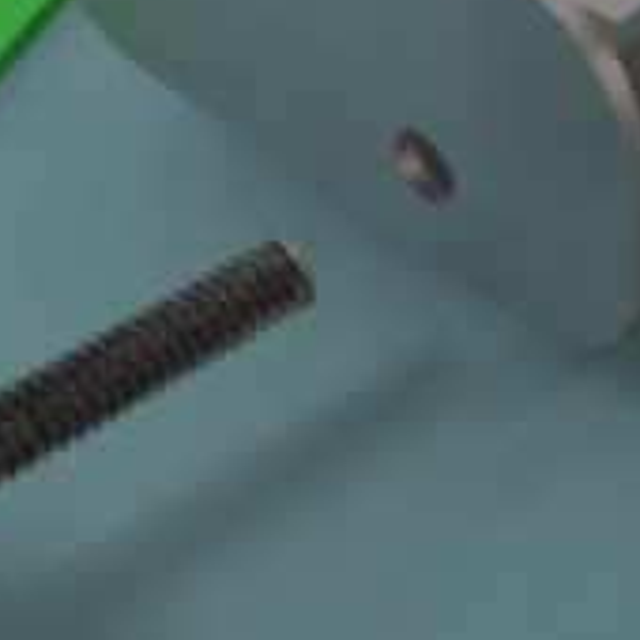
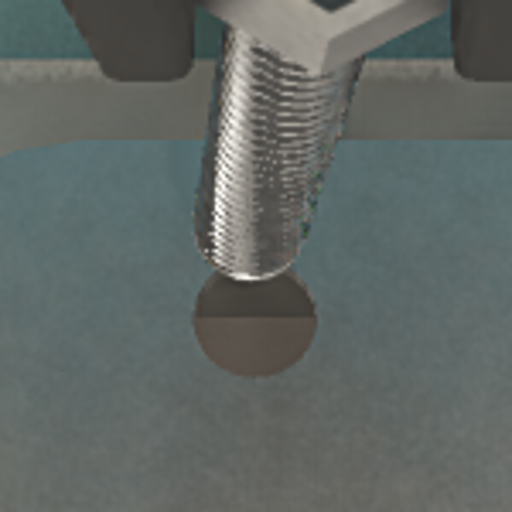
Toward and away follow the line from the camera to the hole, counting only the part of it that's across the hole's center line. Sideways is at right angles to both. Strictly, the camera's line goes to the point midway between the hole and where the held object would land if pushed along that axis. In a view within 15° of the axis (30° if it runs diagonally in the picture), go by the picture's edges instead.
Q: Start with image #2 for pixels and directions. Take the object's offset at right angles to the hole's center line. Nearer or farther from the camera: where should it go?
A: nearer

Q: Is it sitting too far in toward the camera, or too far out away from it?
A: Too far out away from it

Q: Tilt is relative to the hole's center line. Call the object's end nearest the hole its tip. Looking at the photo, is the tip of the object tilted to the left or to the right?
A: To the left.

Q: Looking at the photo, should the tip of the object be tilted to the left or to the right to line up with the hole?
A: To the right.

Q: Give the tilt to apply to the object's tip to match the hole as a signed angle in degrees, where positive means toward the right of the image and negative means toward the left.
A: +6°
